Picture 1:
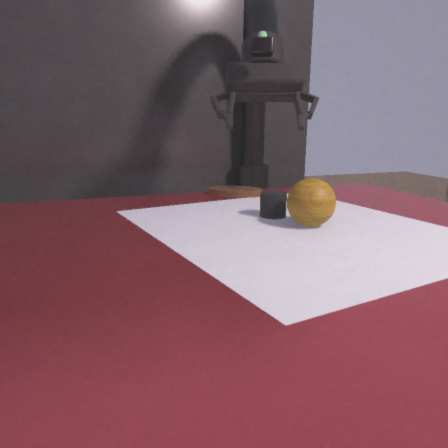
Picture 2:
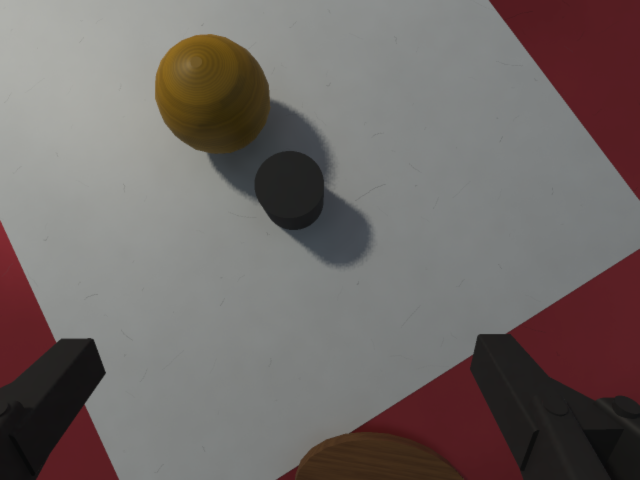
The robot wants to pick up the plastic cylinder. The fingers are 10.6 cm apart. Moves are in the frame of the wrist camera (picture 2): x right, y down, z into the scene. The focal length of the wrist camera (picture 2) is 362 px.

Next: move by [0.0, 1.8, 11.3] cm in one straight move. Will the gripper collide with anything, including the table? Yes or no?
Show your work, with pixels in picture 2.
Path of the gripper's tip: [286, 354] to [304, 324]
Height above the table: 12.8 cm to 1.3 cm
Nothing is in the way.
Answer: No
